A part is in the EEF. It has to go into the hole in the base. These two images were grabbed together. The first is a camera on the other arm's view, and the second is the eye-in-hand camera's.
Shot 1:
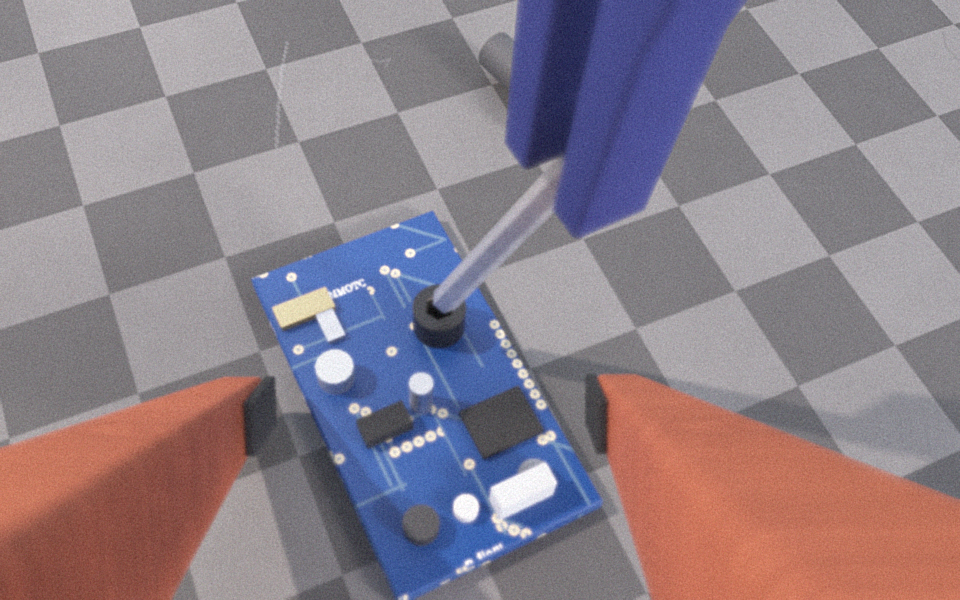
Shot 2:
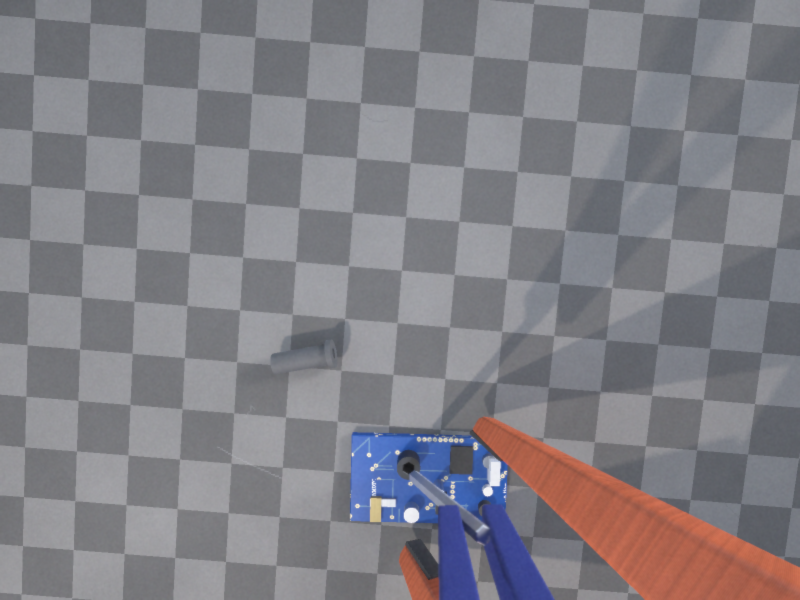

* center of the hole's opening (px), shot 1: (439, 307)

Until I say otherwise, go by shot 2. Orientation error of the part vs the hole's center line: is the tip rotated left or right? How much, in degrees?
left, 16°

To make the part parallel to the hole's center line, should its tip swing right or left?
right
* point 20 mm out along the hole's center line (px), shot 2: (408, 498)
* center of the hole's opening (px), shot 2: (408, 468)

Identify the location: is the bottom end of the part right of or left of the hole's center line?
right

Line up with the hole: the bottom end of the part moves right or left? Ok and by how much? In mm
left, 2.1 mm

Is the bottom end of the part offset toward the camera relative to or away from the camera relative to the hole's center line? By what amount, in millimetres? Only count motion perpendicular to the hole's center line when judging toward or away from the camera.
away, 0.3 mm
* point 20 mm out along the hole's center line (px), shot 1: (441, 238)
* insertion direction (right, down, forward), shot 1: [-0.05, 0.51, 0.86]
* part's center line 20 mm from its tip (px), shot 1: (493, 250)
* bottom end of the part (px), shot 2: (414, 476)
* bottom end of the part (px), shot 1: (444, 301)
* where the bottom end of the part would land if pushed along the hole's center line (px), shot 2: (414, 469)
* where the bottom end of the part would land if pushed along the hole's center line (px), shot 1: (443, 317)

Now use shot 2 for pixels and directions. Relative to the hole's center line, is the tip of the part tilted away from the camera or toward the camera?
away

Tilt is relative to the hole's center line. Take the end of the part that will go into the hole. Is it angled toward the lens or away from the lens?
Away from the lens
